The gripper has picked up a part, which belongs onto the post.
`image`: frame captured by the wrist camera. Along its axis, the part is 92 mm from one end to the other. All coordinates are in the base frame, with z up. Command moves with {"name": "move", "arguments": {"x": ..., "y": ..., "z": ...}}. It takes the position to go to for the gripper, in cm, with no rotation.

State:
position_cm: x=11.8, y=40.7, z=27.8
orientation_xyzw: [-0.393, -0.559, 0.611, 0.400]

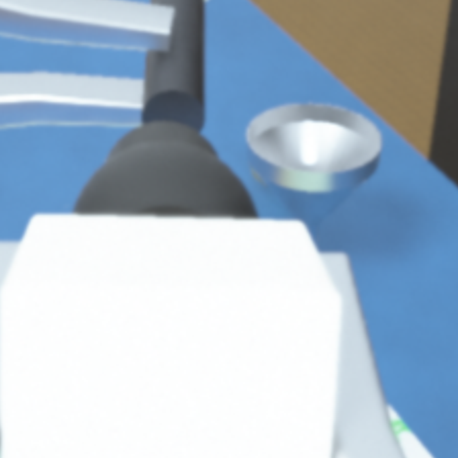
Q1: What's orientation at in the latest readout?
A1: [-0.393, -0.559, 0.611, 0.400]
